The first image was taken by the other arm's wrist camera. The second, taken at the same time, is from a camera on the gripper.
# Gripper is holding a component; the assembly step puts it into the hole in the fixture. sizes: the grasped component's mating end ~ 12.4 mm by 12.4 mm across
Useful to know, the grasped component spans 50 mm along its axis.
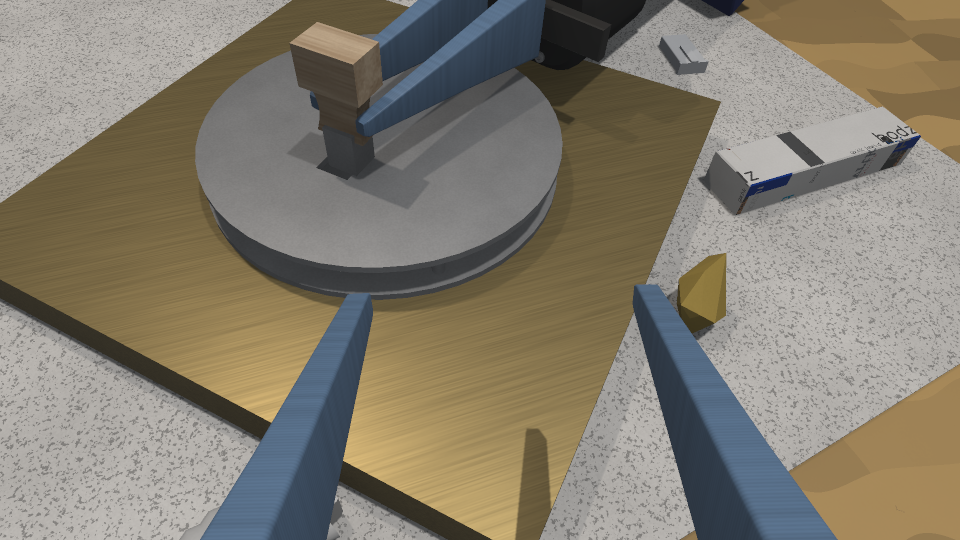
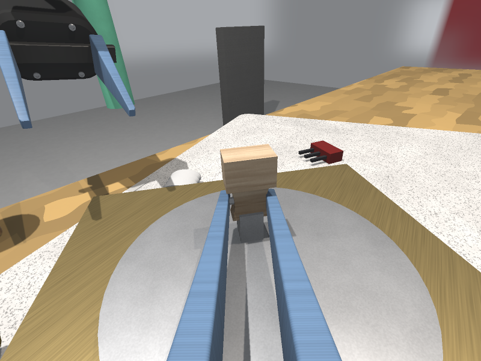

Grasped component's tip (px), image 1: (352, 162)
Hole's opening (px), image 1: (342, 162)
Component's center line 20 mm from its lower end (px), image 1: (345, 118)
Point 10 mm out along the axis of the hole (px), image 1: (338, 142)
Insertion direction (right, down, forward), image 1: [-0.04, 0.63, 0.77]
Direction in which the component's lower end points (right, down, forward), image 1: [-0.04, 0.63, 0.77]
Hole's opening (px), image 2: (254, 230)
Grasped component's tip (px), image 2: (250, 233)
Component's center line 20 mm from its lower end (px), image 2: (249, 205)
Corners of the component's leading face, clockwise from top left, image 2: (237, 228), (257, 225), (262, 239), (241, 243)
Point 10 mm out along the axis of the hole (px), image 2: (254, 217)
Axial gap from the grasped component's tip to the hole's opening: 0.000 m
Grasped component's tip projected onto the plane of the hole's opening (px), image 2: (250, 234)
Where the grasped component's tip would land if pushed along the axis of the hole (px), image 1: (352, 162)
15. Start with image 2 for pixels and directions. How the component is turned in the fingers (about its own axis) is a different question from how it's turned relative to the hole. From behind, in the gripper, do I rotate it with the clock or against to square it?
with
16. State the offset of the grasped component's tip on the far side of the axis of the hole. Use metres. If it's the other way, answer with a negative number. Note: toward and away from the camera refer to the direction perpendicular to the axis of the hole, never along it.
-0.003
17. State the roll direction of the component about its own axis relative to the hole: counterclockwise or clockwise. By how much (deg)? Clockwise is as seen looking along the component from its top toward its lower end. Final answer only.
0.0°
